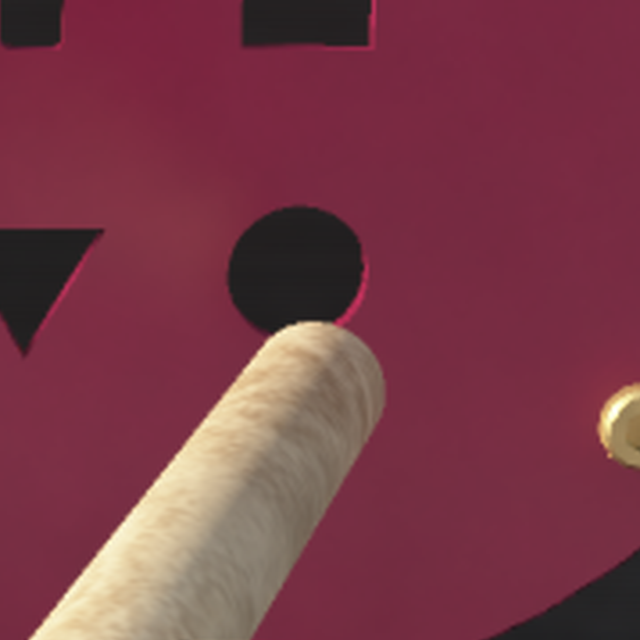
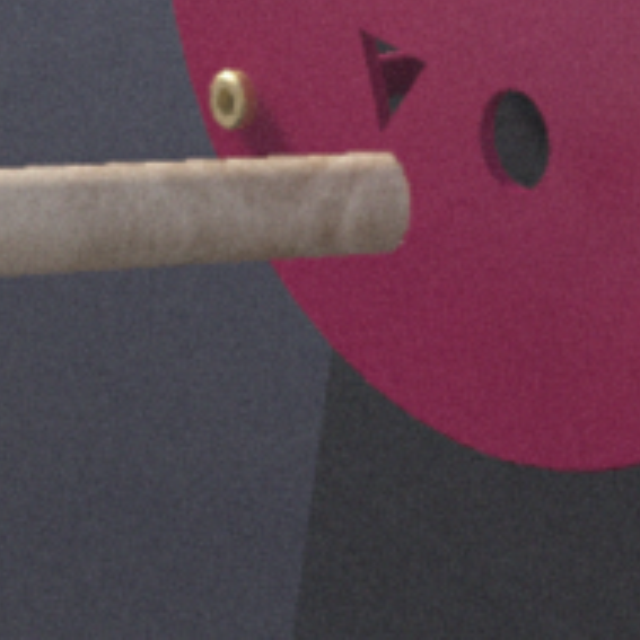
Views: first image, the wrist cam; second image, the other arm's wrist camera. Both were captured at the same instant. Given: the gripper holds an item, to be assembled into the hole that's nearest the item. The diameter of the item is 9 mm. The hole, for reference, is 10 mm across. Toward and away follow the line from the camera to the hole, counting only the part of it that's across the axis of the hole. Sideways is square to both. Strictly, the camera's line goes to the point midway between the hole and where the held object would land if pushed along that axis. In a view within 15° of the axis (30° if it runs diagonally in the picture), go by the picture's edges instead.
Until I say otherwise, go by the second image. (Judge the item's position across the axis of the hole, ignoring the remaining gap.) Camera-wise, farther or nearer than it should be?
Farther
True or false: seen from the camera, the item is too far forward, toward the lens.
False
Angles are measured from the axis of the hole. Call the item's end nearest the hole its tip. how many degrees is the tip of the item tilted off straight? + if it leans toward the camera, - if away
+17°
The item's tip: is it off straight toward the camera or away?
Toward, by 17°.
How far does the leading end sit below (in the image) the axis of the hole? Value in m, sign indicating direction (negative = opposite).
+0.0034
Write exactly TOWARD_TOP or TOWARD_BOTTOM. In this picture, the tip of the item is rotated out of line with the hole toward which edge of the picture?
TOWARD_BOTTOM
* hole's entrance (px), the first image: (297, 274)
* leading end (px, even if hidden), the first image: (319, 386)
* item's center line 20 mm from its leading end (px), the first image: (251, 484)
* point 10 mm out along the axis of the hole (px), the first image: (316, 312)
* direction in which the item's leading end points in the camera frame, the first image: [0.20, -0.18, 0.96]
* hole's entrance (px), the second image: (514, 141)
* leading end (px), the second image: (393, 202)
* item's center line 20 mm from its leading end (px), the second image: (179, 213)
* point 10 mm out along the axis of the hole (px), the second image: (433, 156)
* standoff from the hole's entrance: 0.0139 m
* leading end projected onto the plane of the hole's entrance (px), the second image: (507, 178)
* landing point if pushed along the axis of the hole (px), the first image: (293, 328)
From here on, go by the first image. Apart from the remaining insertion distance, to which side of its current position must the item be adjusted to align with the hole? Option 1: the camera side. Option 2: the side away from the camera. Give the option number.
1
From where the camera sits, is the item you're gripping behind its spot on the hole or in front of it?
Behind
